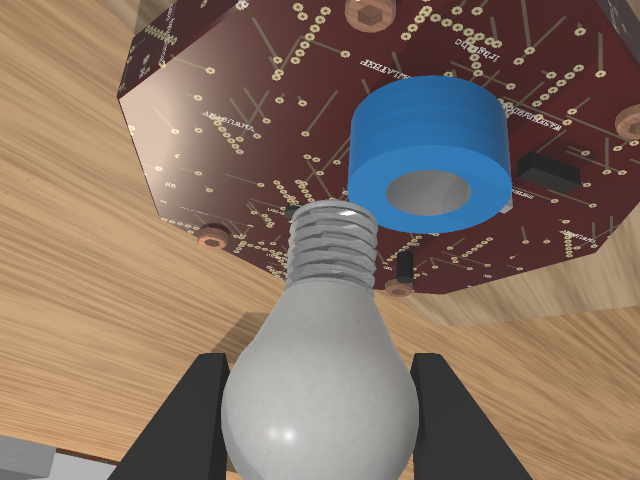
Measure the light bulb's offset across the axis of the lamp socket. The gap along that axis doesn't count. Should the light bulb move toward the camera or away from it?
away
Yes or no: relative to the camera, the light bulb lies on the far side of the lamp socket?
No
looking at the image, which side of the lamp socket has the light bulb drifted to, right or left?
left
